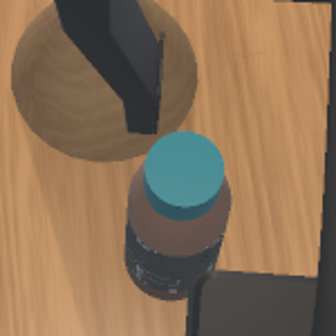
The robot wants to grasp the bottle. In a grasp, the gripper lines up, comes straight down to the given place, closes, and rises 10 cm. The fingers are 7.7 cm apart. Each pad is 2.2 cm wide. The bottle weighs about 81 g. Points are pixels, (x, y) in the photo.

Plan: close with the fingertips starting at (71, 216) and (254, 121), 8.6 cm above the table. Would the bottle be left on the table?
No
